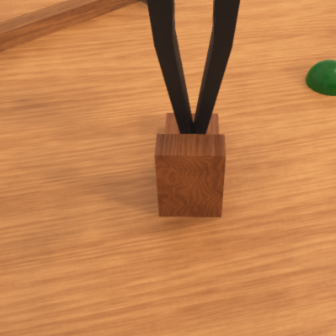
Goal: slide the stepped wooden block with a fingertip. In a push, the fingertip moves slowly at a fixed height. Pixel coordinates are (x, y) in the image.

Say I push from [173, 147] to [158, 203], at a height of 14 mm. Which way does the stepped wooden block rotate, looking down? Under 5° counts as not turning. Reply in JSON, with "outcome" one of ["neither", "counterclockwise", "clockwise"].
{"outcome": "counterclockwise"}
